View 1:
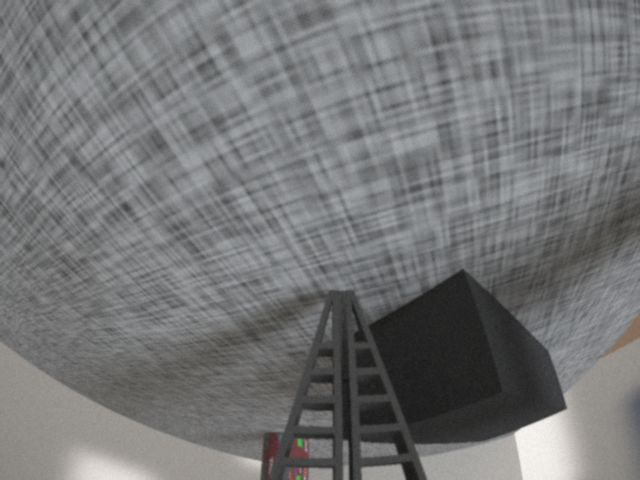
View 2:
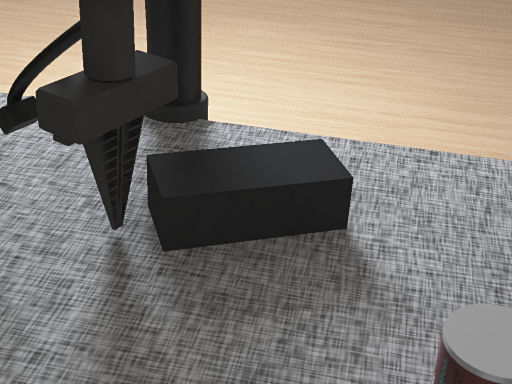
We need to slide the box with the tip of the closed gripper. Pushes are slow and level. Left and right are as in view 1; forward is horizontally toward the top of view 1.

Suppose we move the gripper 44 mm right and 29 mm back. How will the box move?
It slides along with almost no turn.

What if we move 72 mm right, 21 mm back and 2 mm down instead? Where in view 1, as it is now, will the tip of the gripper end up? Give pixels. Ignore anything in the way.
(466, 310)

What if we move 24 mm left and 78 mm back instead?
(298, 361)

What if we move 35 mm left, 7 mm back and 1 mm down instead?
(267, 298)
